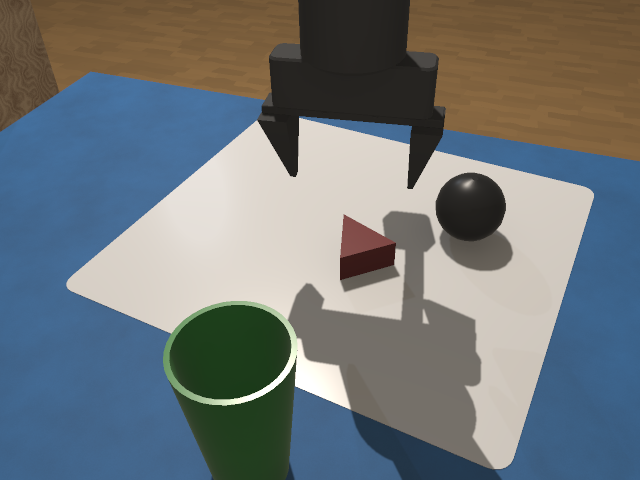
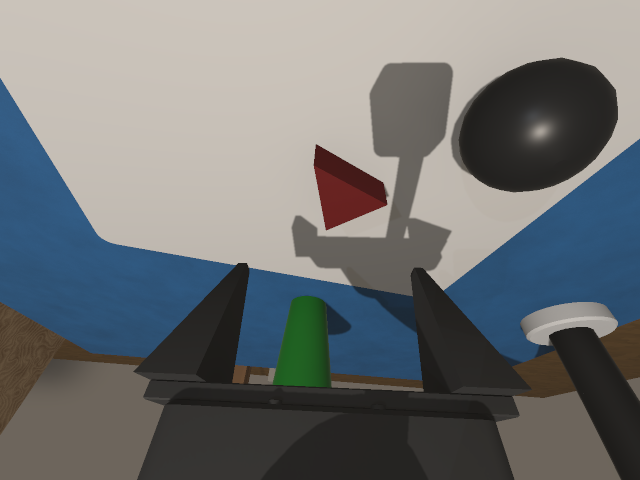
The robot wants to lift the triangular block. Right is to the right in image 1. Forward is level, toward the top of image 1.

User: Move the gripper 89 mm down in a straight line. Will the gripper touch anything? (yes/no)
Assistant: yes
